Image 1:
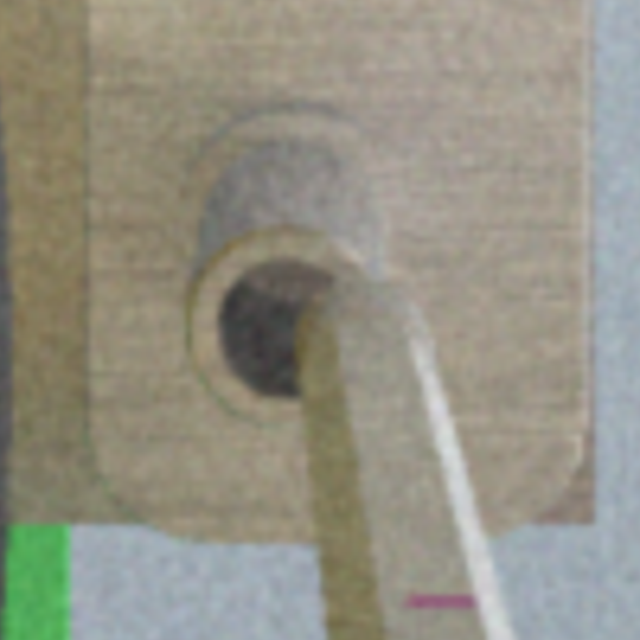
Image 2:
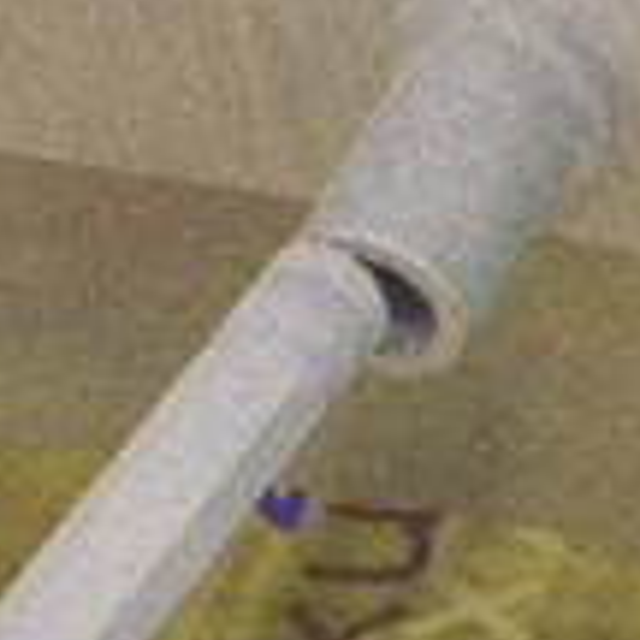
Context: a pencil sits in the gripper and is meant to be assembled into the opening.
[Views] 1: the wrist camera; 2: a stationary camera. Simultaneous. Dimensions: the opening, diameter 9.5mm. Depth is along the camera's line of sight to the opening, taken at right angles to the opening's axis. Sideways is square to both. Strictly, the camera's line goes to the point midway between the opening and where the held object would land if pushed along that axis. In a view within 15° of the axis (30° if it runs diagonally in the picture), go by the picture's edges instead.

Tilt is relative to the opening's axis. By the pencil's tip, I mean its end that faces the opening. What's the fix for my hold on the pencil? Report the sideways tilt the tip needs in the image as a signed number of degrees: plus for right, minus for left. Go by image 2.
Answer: -6°

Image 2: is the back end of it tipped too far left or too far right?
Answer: left

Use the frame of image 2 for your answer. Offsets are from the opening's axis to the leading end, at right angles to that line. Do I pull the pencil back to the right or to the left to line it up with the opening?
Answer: right

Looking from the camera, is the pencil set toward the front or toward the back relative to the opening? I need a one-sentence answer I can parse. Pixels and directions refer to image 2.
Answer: It is set toward the front.

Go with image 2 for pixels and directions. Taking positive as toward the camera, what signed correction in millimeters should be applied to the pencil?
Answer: -4 mm
